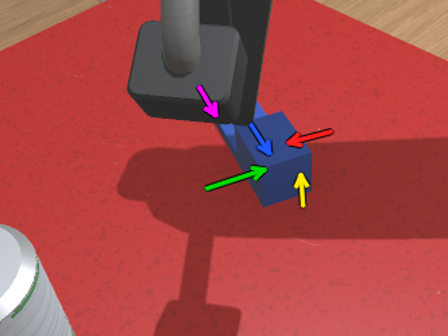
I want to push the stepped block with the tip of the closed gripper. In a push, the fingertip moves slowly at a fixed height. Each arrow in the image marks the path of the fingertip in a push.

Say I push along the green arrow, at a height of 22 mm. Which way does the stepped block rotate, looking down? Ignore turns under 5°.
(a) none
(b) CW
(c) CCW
c
